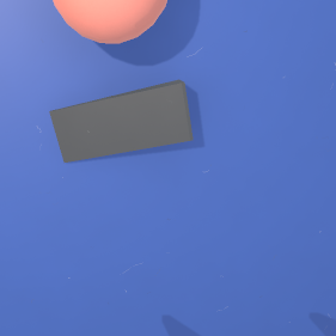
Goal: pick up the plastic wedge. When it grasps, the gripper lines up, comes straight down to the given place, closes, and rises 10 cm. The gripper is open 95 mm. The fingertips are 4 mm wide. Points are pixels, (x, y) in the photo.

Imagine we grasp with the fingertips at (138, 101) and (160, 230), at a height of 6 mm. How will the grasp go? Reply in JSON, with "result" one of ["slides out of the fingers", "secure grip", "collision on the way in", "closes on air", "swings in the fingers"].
{"result": "collision on the way in"}
